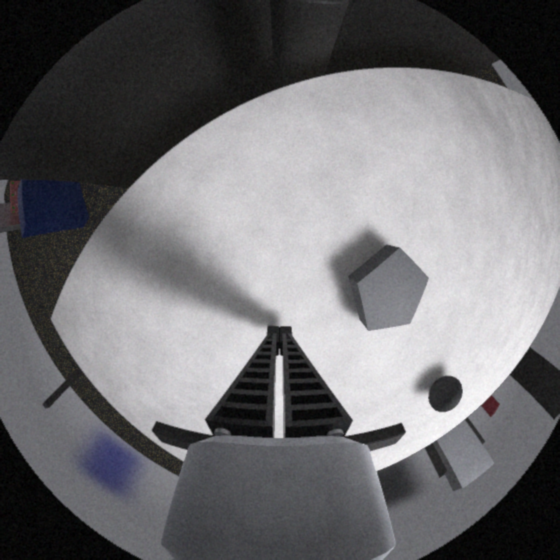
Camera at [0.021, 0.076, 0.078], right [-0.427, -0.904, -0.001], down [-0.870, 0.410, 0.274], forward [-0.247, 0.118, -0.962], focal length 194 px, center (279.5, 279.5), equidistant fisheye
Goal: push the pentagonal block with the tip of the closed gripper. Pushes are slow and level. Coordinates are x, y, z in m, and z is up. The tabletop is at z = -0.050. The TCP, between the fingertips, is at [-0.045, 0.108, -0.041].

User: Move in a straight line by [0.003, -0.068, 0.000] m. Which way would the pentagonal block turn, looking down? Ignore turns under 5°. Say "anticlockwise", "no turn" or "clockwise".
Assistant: clockwise

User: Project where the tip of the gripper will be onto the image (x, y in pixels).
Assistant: [365, 289]

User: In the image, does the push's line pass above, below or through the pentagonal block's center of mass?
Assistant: Above it

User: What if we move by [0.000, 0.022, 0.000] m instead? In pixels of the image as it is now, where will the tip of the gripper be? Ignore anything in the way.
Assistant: [253, 342]
